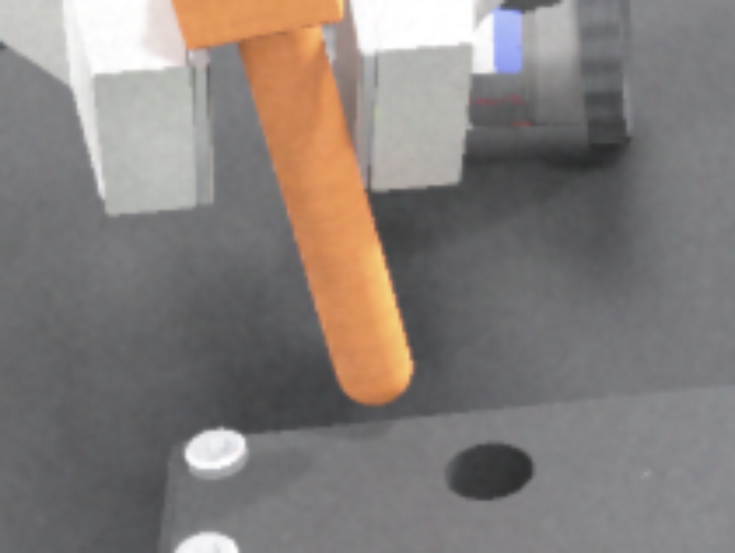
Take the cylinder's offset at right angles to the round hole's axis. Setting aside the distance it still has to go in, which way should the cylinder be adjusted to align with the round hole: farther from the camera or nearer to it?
Nearer
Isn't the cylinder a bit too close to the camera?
No
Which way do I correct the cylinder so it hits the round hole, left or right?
right
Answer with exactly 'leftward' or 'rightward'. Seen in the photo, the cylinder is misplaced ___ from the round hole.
leftward
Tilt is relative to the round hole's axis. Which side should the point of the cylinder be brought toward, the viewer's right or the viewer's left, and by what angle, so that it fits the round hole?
The viewer's left, 5°
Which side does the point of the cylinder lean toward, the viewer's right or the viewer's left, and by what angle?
The viewer's right, 5°
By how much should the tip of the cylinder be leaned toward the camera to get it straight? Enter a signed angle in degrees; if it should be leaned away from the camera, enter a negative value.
3°
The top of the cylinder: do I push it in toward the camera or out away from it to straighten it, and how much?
Out away from the camera, 3 degrees
